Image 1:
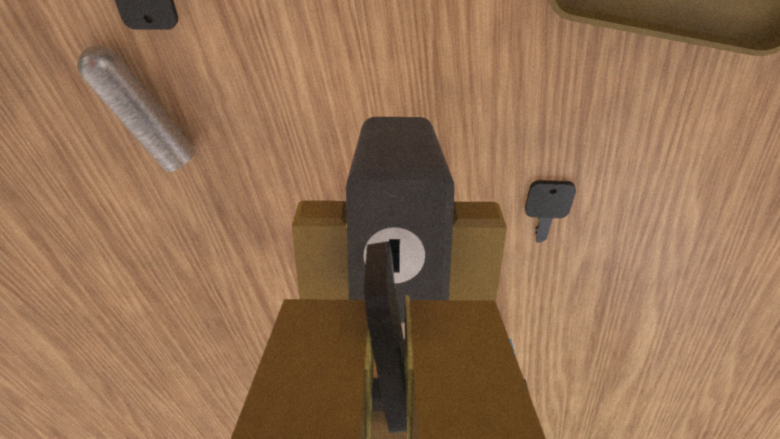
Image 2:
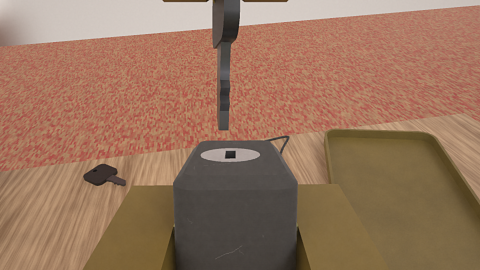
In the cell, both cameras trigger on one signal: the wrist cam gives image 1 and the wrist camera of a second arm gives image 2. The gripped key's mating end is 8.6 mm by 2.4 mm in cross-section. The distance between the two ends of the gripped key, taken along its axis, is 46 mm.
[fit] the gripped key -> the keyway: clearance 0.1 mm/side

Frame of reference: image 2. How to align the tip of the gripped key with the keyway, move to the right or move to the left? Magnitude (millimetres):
right, 1.7 mm

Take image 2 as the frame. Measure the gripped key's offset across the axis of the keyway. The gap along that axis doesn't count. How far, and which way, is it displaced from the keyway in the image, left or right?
1.7 mm left

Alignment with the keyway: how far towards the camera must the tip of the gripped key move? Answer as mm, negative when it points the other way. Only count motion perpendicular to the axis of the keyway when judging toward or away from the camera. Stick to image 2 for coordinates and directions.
2.9

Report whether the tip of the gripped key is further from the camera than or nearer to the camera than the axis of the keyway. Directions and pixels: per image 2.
further

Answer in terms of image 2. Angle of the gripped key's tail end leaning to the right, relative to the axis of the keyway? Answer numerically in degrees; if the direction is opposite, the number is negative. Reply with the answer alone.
1

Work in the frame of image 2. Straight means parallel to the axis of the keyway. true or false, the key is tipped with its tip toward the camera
true

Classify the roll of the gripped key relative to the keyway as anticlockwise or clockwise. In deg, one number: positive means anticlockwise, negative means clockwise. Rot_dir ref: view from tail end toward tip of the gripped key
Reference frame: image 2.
9

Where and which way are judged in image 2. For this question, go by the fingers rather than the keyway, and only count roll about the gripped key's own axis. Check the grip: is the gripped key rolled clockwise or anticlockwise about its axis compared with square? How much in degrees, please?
anticlockwise, 9 degrees
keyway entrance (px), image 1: (394, 255)
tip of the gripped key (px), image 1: (386, 254)
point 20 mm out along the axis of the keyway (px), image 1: (394, 297)
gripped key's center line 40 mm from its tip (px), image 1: (389, 352)
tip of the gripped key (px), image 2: (223, 129)
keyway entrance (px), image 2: (230, 154)
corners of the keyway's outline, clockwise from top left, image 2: (225, 150), (235, 150), (235, 158), (224, 158)
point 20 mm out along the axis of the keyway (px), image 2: (229, 72)
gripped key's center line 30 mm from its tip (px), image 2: (224, 6)
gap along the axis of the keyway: 5.7 mm
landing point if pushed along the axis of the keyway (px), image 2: (223, 152)
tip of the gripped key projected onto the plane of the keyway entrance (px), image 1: (386, 244)

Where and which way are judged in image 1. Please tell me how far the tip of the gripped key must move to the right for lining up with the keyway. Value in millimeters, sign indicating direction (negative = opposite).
1.8

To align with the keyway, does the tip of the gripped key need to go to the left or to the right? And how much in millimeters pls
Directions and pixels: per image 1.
right, 1.8 mm
